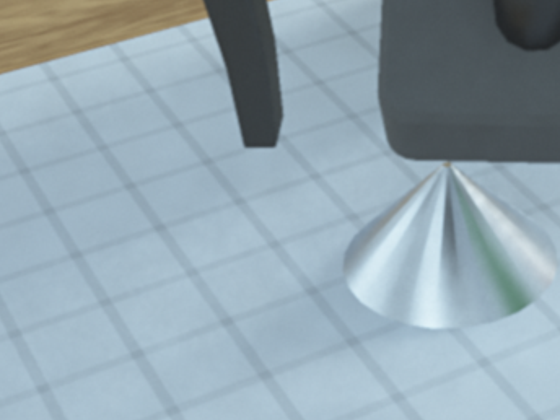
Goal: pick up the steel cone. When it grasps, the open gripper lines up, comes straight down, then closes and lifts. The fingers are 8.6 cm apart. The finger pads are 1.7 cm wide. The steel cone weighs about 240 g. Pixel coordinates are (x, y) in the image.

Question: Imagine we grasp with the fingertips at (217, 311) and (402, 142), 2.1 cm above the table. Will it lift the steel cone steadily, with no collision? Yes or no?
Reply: No
